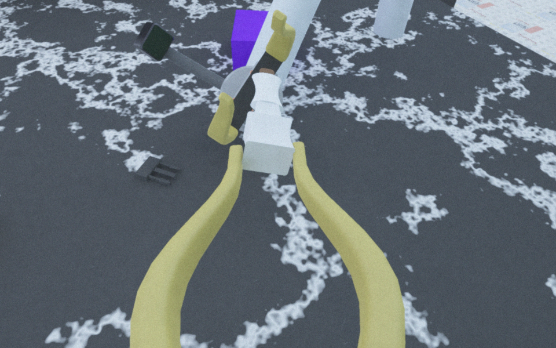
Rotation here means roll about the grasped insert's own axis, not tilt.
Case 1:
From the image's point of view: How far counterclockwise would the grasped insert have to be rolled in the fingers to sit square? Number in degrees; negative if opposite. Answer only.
15

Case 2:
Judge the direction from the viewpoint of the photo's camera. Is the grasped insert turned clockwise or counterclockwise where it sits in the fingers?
clockwise

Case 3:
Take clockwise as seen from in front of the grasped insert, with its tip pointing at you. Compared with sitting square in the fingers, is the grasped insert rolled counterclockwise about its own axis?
yes
